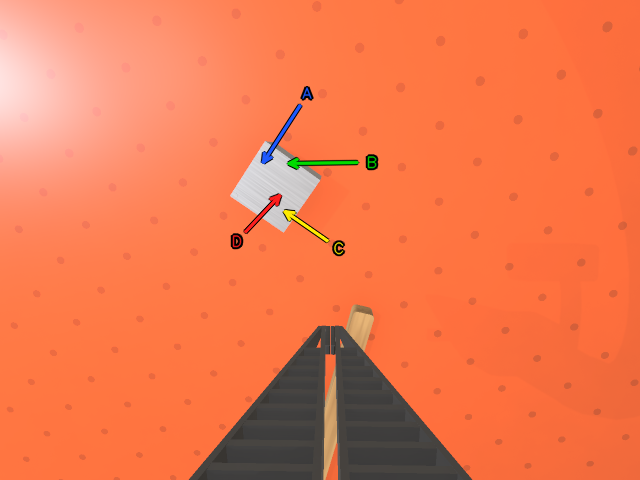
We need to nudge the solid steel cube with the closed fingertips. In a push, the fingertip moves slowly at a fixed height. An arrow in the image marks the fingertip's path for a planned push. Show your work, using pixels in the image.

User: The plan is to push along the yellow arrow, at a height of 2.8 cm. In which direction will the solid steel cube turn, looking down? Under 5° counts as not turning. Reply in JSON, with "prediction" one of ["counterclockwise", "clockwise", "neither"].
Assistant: Center of mass: (279, 185)
Path: (327, 240) to (285, 211)
Looking along the push, its line passes 1.5 cm left of the center of mass.
Pushing on the left turns it clockwise.
Answer: {"prediction": "clockwise"}
